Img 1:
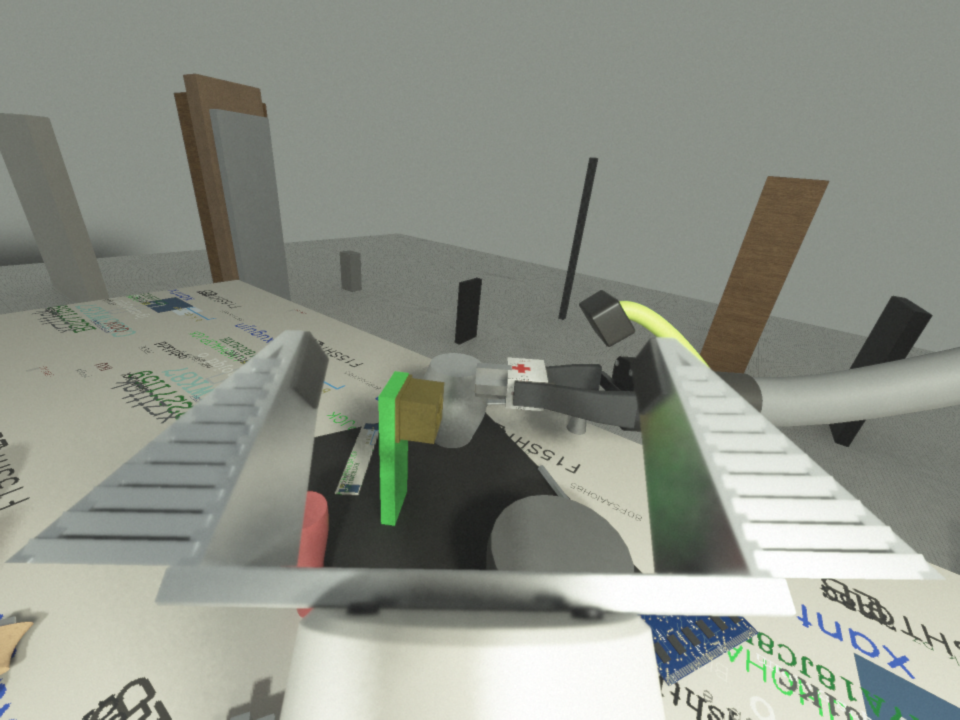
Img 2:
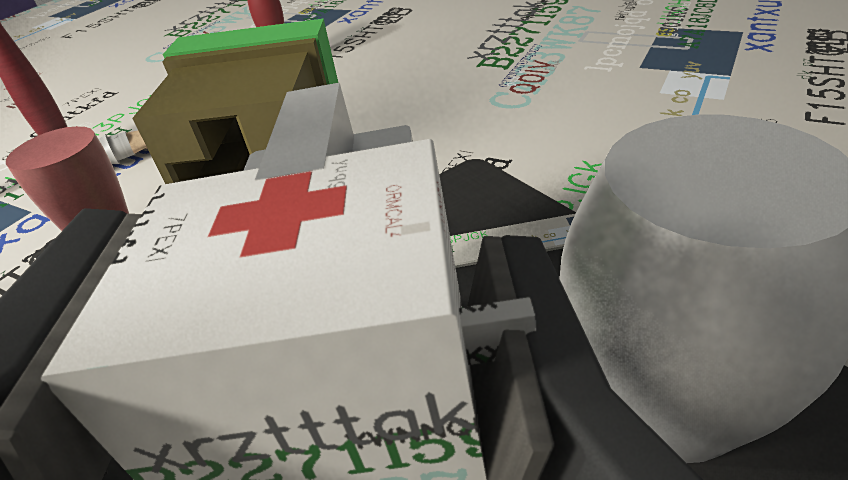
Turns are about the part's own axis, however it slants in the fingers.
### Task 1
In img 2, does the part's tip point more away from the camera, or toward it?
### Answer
away
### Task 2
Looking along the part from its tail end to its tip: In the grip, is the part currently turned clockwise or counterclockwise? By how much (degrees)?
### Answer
counterclockwise, 15.9°
